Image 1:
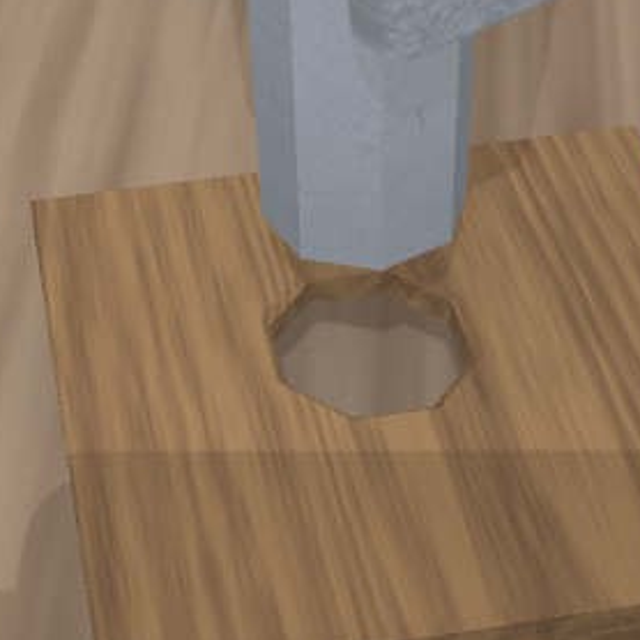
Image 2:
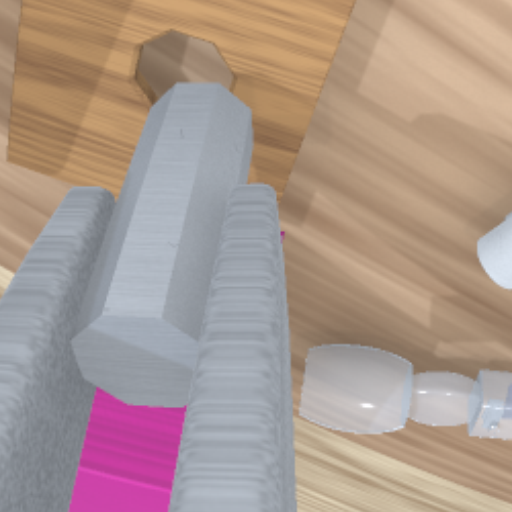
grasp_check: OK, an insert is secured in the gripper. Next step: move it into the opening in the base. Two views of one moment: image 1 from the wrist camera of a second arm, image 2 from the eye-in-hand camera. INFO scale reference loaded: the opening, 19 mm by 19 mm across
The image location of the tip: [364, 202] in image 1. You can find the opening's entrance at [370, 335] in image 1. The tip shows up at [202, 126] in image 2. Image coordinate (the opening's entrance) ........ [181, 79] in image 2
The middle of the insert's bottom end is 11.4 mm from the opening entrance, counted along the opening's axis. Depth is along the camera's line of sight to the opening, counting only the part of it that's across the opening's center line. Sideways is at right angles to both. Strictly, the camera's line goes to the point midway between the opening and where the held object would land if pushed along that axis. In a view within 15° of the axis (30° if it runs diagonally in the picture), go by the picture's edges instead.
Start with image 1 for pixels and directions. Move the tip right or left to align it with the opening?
Right
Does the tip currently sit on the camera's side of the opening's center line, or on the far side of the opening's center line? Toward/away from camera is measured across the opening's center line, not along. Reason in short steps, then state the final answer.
Image 1: tip at [364, 202], opening at [370, 335]
Image 2: tip at [202, 126], opening at [181, 79]
Let g be the gap along the axis, d the offset away from image 1's camera, and s the offset to the right in image 1
s ≈ -1.7 mm
In image 1 it looks 12.8 mm out along the axis: 0.69 g + 0.73 d + 0.01 s = 12.8
In image 2 it looks 7.0 mm across the axis (right is positive): 0.99 d - 0.15 s = 7.0
Solving: g = 11.4 mm, d = 6.8 mm
Answer: Far side
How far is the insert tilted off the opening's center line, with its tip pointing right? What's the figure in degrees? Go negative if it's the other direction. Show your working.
Tip at [364, 202]
10 mm back along its center line: [363, 118]
If it were straight, that would be at [370, 122]
The difference has a component of 7.3 px left
At about 10.82 px/mm, that's 7.3 / 10.82 = 0.7 mm
Its tail end leans asin(0.7 / 10) = 4° that way, so its tip points right
Answer: 4
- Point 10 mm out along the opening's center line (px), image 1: [377, 263]
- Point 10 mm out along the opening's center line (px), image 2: [168, 108]
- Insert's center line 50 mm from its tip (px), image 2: [150, 331]
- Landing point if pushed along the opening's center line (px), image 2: [215, 92]
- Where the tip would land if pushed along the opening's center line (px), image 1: [357, 285]
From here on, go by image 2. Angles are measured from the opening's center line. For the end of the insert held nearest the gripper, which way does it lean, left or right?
right
